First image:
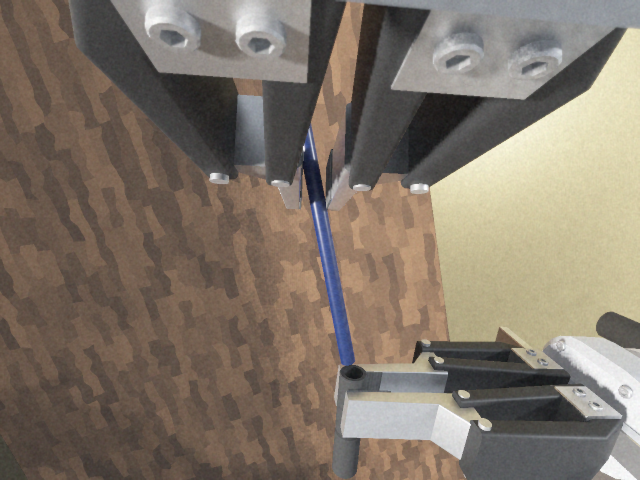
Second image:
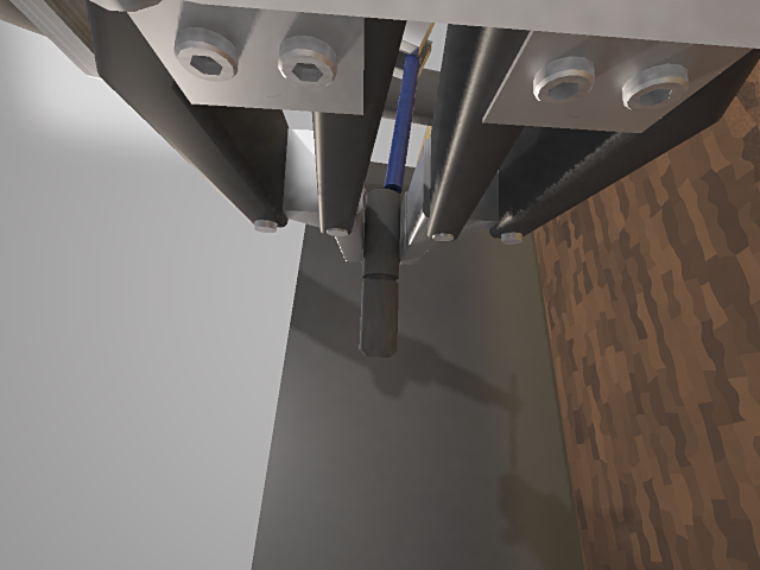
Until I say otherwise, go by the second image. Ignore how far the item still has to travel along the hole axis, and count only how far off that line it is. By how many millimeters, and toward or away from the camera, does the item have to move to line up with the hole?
2 mm toward the camera.

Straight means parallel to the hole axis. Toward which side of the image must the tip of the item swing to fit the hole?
Right

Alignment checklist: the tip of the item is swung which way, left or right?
left

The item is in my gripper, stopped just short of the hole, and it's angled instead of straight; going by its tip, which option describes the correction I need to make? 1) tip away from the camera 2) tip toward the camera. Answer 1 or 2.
1

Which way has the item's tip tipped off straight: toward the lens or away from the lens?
Toward the lens, by 14°.

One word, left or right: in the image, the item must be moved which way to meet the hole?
left

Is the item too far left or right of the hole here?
right

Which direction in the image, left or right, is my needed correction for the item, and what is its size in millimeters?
Left, 3 mm
